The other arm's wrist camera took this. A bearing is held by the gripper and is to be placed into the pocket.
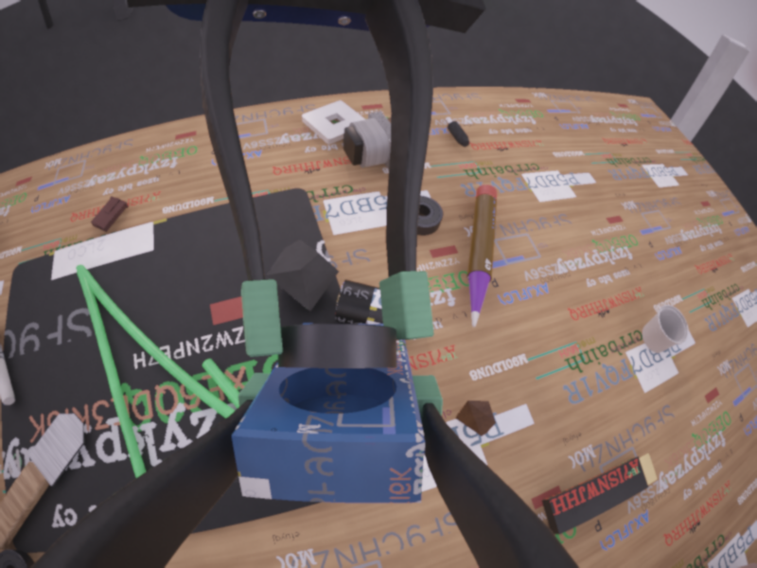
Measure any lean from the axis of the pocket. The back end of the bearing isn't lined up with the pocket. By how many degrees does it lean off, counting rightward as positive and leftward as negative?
+2°
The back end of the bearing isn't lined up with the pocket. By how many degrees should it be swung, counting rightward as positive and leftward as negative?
-2°
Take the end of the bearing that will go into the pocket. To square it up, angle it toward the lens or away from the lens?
Away from the lens
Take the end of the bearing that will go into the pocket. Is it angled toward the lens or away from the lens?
Toward the lens
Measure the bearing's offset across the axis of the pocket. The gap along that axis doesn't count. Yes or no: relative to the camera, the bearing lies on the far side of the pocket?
No
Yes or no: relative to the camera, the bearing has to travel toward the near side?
No
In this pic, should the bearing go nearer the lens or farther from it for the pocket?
Farther
